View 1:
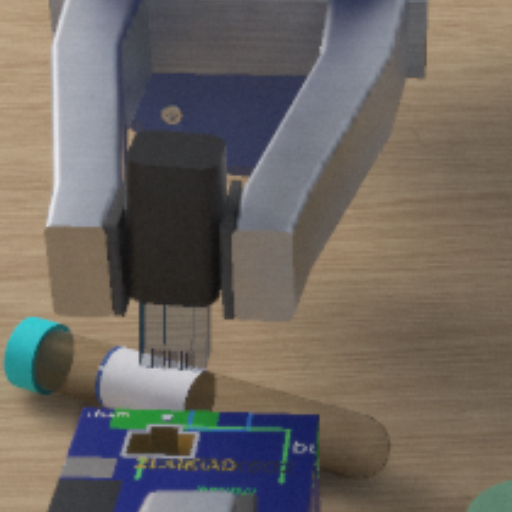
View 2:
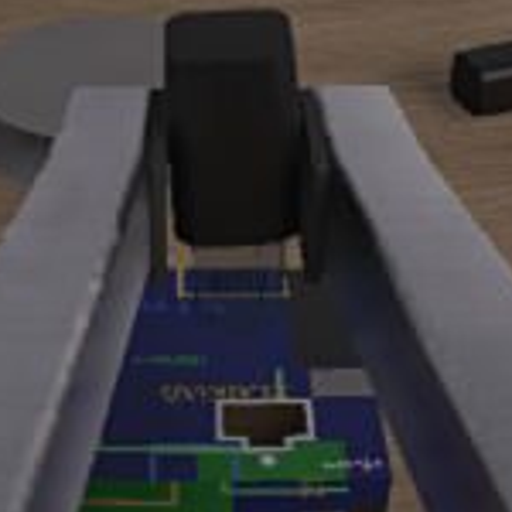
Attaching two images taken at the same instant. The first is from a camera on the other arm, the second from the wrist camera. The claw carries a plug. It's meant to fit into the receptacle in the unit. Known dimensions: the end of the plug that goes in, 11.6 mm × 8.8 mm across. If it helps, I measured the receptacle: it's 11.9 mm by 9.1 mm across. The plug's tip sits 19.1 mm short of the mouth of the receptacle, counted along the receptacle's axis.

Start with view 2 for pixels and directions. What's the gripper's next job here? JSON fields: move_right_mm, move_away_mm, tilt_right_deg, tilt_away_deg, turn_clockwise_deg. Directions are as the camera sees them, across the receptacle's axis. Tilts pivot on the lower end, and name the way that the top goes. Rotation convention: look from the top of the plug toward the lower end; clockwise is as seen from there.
{"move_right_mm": 4.0, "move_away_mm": -0.9, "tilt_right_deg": 4, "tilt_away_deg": 0, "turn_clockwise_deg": 0}
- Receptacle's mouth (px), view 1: (160, 444)
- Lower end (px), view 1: (175, 360)
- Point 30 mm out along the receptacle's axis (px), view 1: (149, 302)
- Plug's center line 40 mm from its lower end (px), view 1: (176, 151)
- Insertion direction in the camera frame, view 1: [-0.01, 0.84, 0.55]
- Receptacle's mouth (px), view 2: (264, 419)
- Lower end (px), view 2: (240, 309)
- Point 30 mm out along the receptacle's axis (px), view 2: (274, 247)
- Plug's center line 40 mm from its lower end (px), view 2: (227, 38)
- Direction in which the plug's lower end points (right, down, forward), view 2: [0.06, 0.91, 0.41]
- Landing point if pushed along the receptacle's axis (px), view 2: (236, 414)
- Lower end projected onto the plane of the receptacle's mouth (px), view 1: (181, 448)
